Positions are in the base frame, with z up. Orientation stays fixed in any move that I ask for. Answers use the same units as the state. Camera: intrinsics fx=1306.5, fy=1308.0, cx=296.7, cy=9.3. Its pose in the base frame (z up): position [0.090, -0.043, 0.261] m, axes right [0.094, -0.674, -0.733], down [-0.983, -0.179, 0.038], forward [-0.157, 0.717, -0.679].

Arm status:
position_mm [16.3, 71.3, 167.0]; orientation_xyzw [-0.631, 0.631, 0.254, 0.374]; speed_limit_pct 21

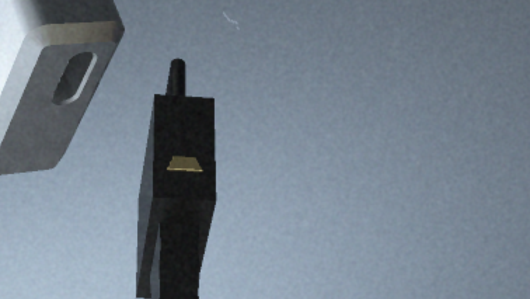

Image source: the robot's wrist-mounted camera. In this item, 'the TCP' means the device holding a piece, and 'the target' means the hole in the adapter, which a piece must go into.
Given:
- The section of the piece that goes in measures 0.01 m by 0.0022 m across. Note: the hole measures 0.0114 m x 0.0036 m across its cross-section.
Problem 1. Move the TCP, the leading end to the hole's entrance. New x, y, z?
[16.2, 76.9, 180.7]
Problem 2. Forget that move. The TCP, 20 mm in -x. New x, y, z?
[-3.7, 71.3, 167.0]
